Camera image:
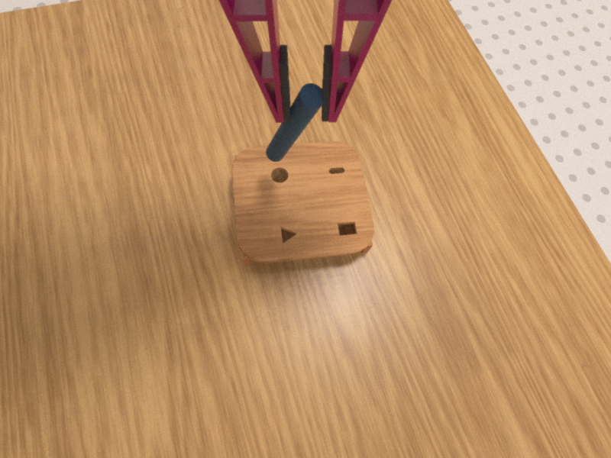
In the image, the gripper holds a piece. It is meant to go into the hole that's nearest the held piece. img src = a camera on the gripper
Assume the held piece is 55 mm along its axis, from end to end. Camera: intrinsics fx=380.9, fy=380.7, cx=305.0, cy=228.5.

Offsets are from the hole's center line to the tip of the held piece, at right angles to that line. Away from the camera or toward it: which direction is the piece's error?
Toward the camera.
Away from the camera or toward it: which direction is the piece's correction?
Away from the camera.
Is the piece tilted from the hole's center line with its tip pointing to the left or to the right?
Left
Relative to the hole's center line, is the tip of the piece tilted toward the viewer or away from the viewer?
Away
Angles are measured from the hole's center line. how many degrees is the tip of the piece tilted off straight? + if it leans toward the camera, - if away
-12°
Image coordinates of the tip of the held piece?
(275, 152)
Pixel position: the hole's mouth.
(279, 175)
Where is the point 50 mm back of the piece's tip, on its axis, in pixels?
(308, 102)
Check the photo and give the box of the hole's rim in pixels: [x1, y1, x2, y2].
[270, 167, 288, 182]
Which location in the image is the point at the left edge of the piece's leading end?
(265, 151)
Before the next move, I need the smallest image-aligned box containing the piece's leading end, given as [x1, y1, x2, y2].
[265, 144, 284, 161]
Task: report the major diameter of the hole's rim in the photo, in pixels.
17 px
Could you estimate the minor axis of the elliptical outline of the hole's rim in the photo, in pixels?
15 px
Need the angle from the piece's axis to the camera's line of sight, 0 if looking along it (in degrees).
24 deg
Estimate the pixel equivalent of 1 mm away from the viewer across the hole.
1.7
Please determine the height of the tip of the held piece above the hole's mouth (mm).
23.2 mm
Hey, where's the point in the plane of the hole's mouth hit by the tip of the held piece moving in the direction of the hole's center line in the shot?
(275, 177)
